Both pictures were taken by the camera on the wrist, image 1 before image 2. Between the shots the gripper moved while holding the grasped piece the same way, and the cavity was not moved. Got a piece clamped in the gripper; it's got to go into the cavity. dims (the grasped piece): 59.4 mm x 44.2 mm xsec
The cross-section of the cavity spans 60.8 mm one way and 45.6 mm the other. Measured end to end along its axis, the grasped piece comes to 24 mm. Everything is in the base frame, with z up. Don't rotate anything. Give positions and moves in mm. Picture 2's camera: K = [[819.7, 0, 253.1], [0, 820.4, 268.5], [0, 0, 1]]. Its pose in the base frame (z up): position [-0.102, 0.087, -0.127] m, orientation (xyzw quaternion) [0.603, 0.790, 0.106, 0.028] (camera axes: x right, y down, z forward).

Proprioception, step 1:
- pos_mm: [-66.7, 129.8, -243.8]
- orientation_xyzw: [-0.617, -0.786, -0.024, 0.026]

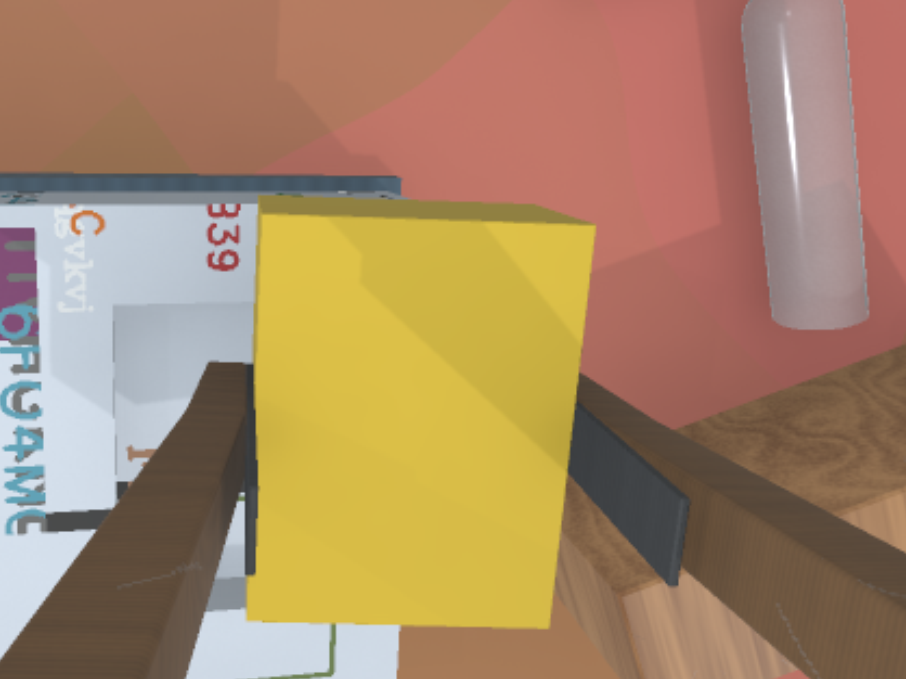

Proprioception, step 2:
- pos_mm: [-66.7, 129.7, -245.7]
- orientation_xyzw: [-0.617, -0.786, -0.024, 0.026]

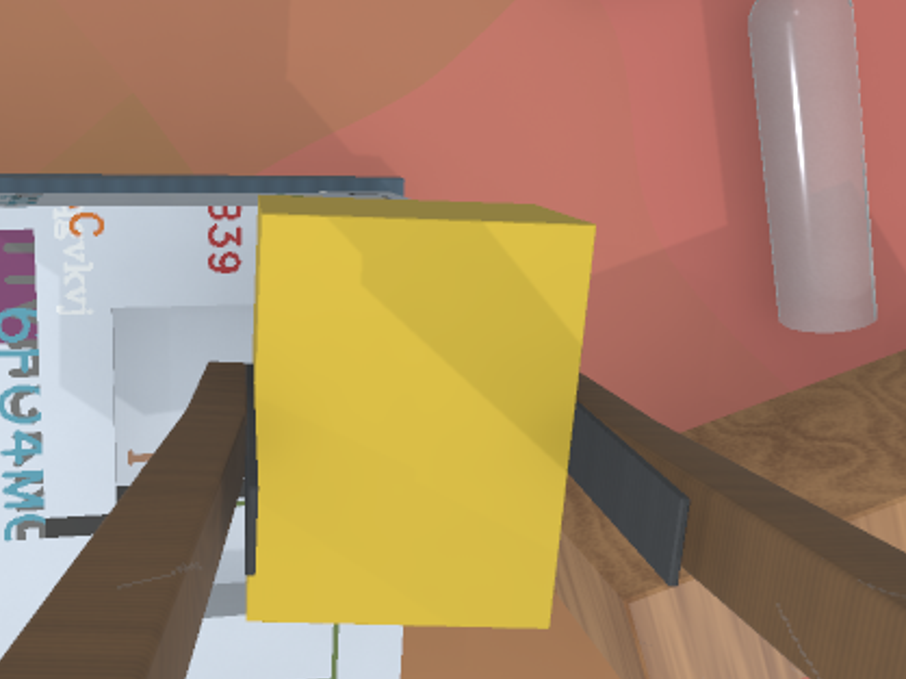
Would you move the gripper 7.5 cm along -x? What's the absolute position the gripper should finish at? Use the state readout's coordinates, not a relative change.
[-141.7, 129.7, -245.7]

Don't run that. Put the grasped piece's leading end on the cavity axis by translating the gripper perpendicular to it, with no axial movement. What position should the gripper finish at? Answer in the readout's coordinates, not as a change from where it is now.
[-41.1, 114.0, -244.1]
